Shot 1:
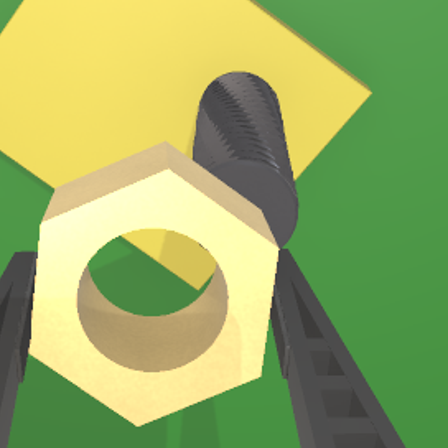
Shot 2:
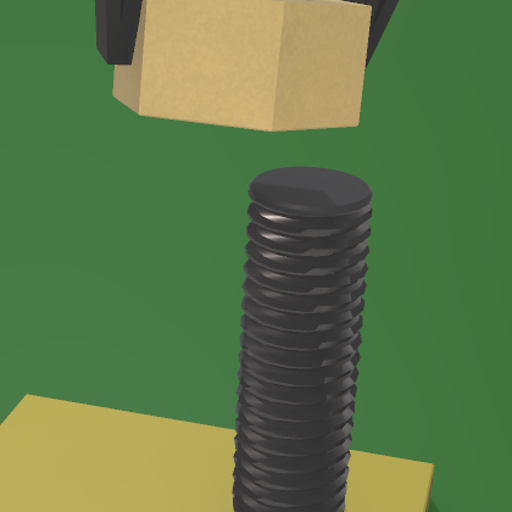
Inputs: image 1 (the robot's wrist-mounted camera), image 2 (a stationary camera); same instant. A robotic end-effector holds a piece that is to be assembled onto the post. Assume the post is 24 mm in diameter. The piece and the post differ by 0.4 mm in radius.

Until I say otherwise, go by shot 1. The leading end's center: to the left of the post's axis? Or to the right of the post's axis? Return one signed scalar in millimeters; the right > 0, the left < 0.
-16.9

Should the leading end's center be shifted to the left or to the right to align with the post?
Right

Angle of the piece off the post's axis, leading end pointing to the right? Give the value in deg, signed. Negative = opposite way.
-5

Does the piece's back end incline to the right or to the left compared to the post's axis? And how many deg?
Right, 5°

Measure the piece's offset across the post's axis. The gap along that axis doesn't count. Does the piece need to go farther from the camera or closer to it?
Closer to the camera, by 2.6 mm.

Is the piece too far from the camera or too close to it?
Too far from the camera, by 2.6 mm.

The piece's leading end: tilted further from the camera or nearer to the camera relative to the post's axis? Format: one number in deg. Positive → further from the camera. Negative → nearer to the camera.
8

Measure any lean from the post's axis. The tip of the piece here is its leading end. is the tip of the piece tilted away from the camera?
yes
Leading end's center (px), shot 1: x=152, y=254
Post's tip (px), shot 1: x=241, y=214
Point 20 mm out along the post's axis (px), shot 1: x=243, y=262
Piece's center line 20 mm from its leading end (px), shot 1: x=152, y=300
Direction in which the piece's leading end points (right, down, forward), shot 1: [-0.01, -0.14, 0.99]
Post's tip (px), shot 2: x=311, y=185
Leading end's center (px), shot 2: x=232, y=111
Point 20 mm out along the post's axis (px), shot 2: x=318, y=80
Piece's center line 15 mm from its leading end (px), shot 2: x=240, y=25
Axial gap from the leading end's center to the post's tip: 15.9 mm
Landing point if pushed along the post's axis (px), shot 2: x=228, y=196
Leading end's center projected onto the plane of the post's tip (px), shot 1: x=159, y=217

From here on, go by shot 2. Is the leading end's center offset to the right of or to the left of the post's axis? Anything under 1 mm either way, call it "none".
Left
